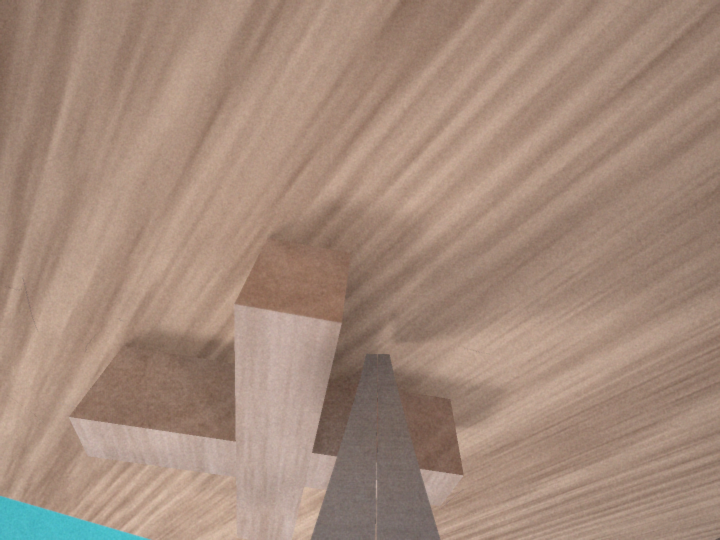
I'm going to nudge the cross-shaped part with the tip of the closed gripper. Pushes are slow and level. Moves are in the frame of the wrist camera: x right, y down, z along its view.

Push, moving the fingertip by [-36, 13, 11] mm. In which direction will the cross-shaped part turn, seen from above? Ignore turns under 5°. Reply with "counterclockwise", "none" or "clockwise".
counterclockwise
